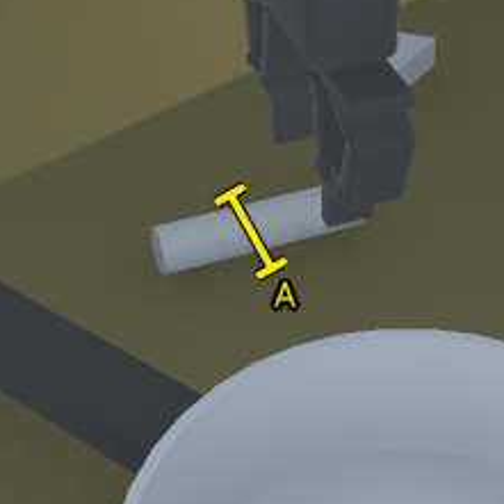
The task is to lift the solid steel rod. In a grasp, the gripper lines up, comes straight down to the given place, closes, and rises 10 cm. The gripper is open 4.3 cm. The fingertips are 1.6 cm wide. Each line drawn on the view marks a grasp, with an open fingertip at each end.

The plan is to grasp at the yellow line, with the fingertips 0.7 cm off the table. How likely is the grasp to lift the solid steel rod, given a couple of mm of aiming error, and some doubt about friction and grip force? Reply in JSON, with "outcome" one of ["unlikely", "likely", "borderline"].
{"outcome": "likely"}
